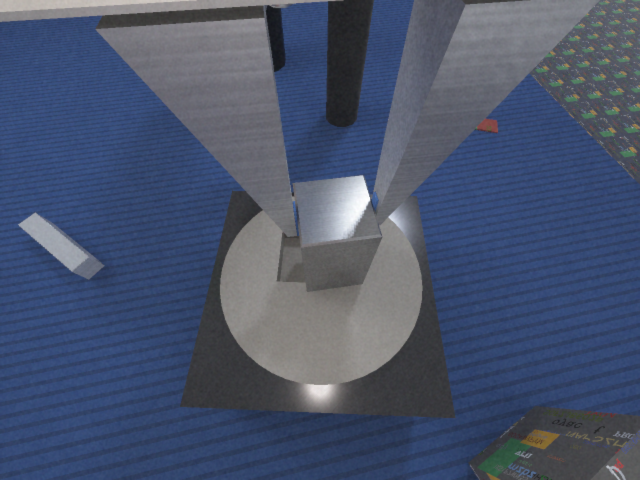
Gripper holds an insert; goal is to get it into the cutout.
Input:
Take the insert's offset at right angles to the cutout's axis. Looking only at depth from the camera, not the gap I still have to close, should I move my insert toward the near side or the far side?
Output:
Toward the far side.
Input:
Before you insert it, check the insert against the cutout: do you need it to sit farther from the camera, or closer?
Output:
Farther
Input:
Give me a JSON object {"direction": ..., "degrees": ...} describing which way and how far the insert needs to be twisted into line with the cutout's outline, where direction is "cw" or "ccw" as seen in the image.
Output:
{"direction": "cw", "degrees": 10}
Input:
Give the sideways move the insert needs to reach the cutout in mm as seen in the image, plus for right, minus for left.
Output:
-15.5 mm
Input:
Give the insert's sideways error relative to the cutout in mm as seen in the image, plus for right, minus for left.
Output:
+15.5 mm
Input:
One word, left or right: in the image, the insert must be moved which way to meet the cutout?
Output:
left
